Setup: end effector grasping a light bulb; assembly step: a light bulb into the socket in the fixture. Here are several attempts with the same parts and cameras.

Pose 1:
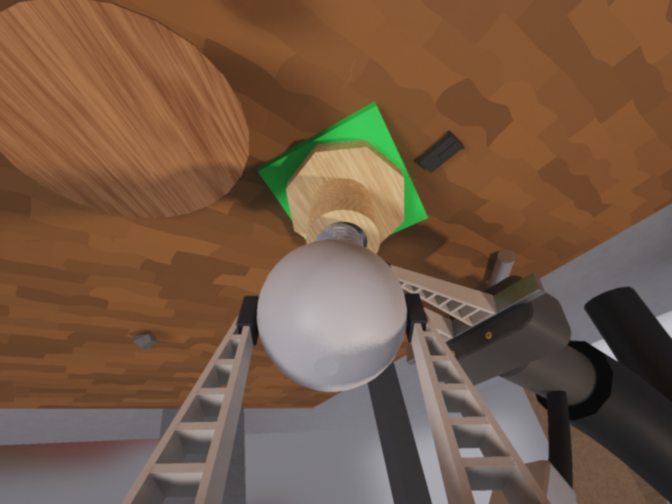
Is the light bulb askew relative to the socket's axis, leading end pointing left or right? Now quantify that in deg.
right, 3 deg

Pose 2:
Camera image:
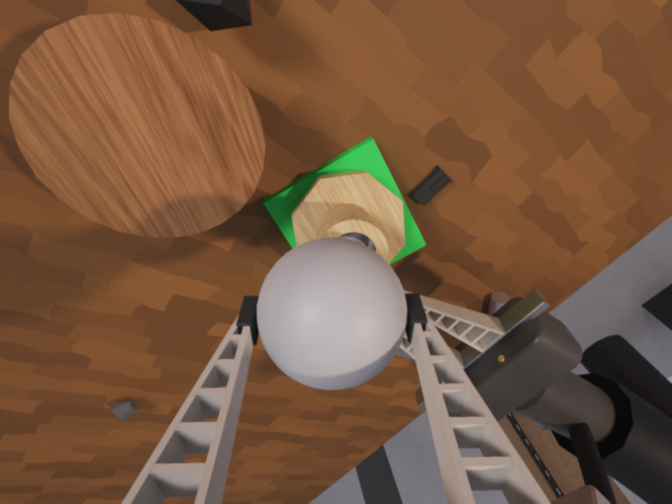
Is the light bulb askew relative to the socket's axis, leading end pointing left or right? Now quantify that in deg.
right, 10 deg
